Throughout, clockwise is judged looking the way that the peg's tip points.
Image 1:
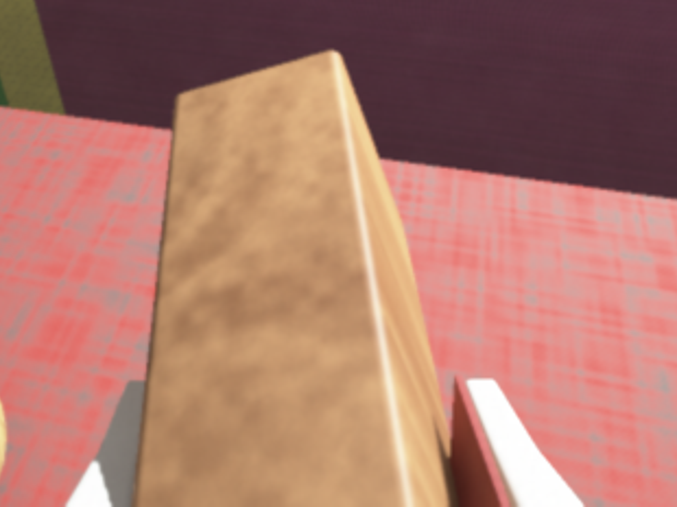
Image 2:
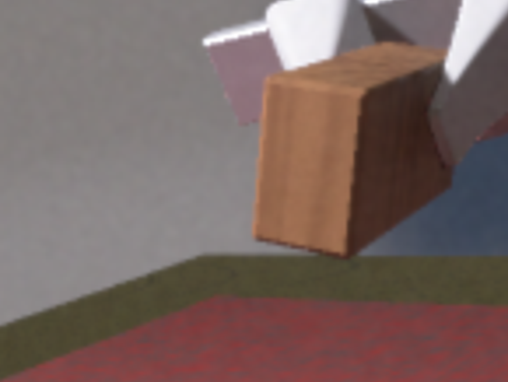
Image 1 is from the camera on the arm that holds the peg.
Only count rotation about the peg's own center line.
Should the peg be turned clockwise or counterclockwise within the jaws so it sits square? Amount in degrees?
20° clockwise

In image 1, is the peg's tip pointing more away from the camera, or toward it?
Away
